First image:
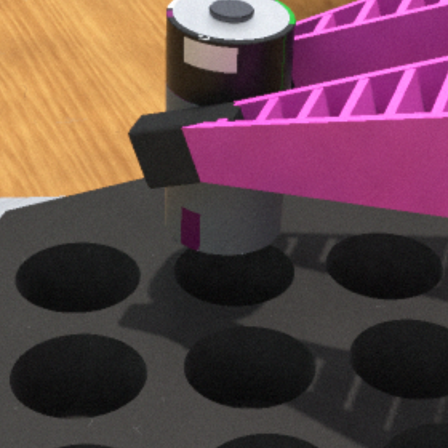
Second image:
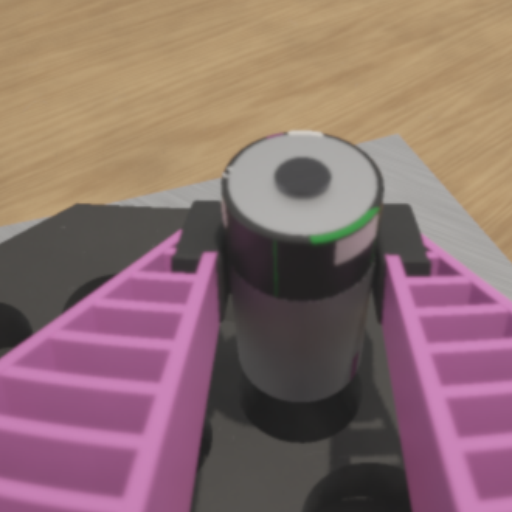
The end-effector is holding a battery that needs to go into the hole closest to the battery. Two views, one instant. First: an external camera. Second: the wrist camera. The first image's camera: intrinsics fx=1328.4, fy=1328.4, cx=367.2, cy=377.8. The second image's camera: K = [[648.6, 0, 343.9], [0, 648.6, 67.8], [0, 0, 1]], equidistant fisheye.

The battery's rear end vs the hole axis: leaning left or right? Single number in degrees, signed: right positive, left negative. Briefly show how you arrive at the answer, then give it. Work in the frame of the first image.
Tip at x=223, y=223
50 mm back along its center line: x=231, y=13
If it were straight, that would be at x=224, y=13
The difference has a component of 7.5 px right
At about 5.01 px/mm, that's 7.5 / 5.01 = 1.5 mm
Its rear end leans asin(1.5 / 50) = 2° that way, so its tip points left
Answer: 2
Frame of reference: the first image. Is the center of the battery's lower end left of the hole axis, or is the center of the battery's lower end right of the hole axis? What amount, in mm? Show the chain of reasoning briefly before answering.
Tip at x=223, y=223, hole at x=234, y=270
Gap along the axis ≈ 12.2 mm
Pushed straight in, it lands at x=222, y=268
Its miss has a component of 11.6 px left
Scale that way ≈ 4.37 px/mm
Offset = 11.6 / 4.37 = 2.7 mm
Answer: Left, 2.7 mm
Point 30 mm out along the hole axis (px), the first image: x=235, y=156
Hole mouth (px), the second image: x=300, y=389
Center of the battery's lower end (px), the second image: x=299, y=350
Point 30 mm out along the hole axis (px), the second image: x=300, y=310
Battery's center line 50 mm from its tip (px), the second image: x=302, y=180
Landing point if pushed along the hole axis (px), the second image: x=299, y=379
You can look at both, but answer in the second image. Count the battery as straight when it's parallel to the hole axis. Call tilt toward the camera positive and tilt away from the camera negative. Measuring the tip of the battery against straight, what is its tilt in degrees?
-2°
